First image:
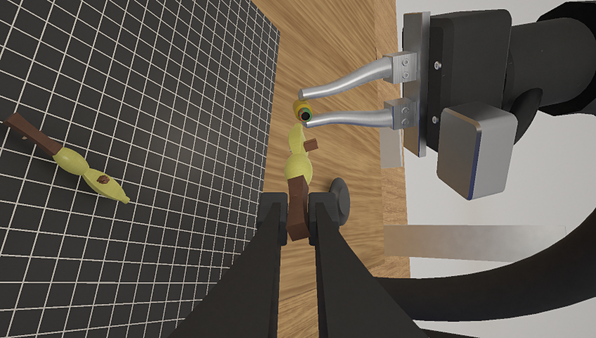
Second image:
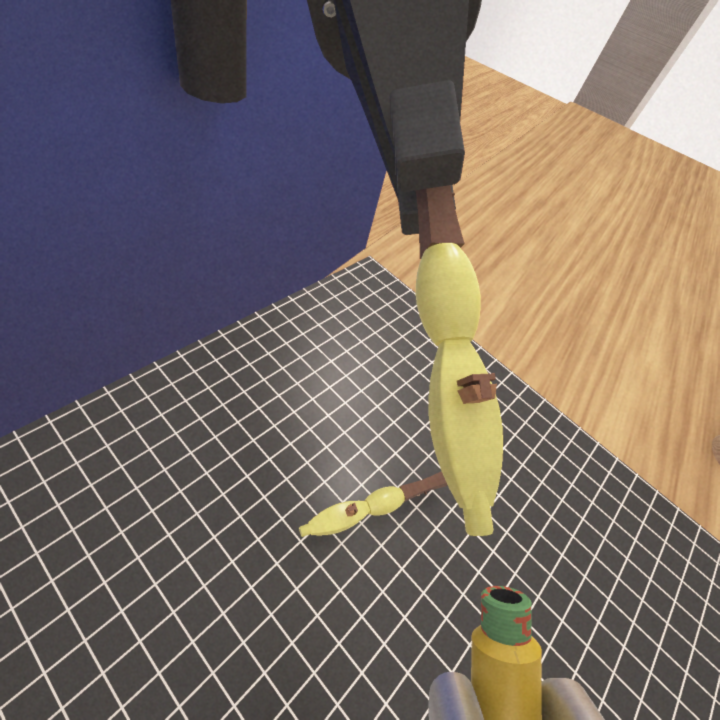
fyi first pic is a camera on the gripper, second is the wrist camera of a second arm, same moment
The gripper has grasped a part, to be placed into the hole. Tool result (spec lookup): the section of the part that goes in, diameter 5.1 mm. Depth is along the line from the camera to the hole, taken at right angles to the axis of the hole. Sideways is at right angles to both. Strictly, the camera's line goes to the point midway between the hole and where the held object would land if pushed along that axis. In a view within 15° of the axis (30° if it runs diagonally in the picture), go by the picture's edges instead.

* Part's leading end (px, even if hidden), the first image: [298, 126]
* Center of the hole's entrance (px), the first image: [305, 116]
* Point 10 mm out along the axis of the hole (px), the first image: [308, 121]
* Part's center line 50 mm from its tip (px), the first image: [298, 173]
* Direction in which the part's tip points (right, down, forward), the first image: [0.00, -0.54, 0.84]
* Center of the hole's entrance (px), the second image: [505, 595]
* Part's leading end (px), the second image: [479, 533]
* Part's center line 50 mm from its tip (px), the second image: [445, 284]
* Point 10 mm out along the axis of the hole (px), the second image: [506, 535]
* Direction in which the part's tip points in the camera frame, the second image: [0.08, 0.97, -0.23]
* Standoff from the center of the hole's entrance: 8 mm
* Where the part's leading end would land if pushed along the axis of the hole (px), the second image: [479, 579]
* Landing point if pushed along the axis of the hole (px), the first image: [296, 122]

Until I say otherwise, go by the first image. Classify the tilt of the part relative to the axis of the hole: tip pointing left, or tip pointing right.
Right

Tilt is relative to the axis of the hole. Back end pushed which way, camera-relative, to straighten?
Toward the camera.

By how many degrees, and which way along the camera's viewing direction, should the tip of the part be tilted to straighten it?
4° away from the camera

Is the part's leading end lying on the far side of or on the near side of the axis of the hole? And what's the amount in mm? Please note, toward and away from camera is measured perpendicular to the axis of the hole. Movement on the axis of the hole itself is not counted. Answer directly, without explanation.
Far side, 1 mm

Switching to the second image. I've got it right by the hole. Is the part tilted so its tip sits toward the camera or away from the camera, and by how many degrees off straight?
Tip toward the camera, 6°

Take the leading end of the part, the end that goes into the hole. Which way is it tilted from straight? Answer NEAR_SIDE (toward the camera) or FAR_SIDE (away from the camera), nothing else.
NEAR_SIDE
